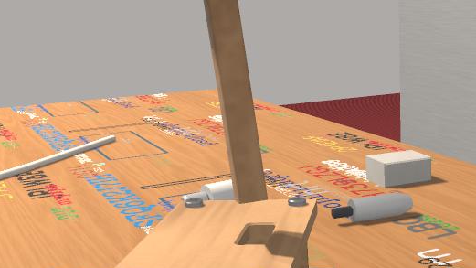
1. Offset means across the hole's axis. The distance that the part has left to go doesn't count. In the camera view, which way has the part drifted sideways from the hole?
To the left
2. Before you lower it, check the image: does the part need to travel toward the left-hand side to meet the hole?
No
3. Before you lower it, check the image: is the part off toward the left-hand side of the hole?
Yes
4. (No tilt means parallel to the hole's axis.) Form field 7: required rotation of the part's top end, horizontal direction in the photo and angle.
Right, 4°
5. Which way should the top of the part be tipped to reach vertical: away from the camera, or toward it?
toward
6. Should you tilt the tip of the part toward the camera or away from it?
away
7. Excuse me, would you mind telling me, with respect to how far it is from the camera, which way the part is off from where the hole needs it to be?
Too near the camera
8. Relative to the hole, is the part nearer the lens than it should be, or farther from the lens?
Nearer
